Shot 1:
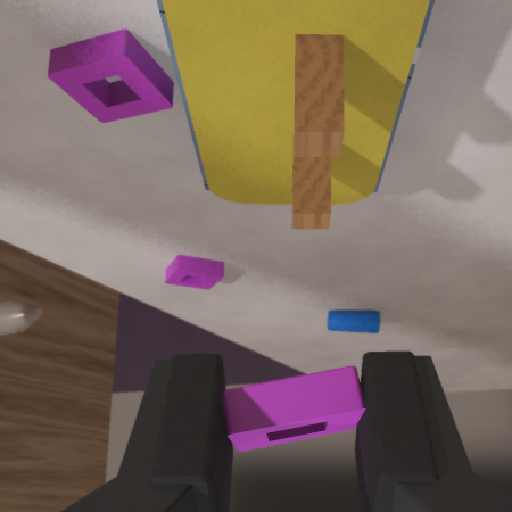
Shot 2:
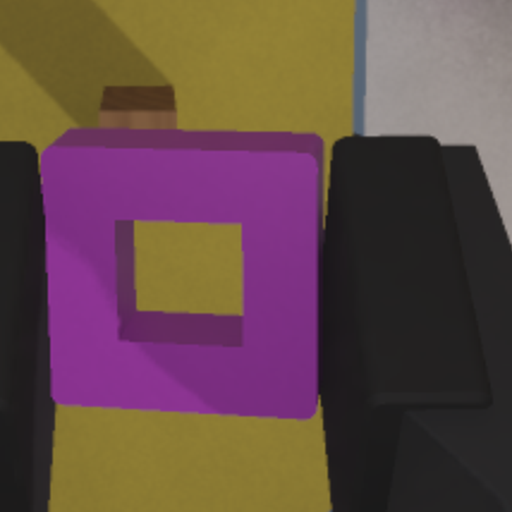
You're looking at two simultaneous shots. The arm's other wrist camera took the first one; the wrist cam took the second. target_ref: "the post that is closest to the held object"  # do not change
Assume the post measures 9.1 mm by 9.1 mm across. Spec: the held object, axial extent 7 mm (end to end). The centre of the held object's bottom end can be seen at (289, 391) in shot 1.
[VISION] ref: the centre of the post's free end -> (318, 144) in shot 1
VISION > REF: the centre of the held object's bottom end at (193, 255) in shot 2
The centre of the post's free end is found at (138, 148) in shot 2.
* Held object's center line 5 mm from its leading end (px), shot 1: (294, 419)
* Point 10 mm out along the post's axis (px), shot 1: (318, 193)
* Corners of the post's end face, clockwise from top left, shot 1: (294, 131), (344, 132), (340, 157), (293, 156)
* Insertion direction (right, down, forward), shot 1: [0.01, -0.97, 0.23]
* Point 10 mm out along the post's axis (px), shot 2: (137, 165)
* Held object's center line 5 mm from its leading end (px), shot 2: (183, 275)
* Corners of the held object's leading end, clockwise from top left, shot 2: (63, 126), (324, 132), (323, 384), (72, 370)
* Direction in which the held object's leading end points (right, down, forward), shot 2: [0.19, -0.21, 0.96]
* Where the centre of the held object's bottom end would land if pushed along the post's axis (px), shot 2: (180, 149)
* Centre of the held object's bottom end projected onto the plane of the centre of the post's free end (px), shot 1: (291, 144)

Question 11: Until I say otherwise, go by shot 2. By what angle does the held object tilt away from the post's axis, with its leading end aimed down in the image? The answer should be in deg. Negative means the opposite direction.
-3

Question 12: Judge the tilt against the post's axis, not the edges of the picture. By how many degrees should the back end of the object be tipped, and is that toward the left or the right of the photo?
12°, toward the right.

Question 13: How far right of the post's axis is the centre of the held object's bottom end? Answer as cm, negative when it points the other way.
0.5
